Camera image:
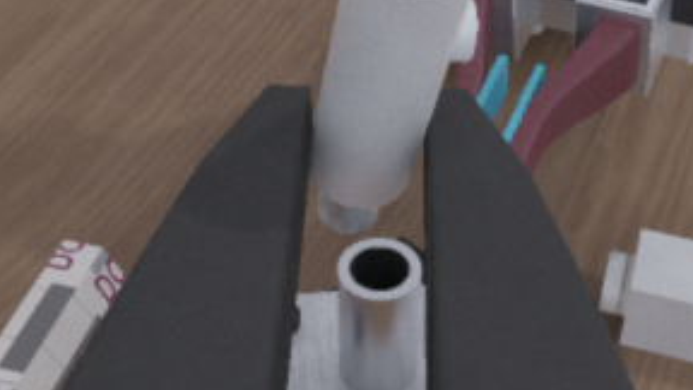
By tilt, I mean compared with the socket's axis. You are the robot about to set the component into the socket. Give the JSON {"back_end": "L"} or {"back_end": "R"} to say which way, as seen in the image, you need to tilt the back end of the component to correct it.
{"back_end": "L"}
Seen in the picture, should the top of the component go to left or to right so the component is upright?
left
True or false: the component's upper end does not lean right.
false
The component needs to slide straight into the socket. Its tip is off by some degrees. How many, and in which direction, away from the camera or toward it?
15 degrees, away from the camera.
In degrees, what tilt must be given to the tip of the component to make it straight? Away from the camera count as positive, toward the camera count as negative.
-15°
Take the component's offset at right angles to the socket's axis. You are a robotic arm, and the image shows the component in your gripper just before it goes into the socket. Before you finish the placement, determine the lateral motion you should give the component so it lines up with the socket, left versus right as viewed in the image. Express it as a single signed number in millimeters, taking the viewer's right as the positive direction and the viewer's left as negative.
+4 mm
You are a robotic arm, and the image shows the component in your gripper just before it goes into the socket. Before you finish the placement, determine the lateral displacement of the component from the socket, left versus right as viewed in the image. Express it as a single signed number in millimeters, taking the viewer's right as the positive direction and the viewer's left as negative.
-4 mm
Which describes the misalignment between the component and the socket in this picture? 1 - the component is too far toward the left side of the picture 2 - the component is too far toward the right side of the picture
1
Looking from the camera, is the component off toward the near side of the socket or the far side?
Near side
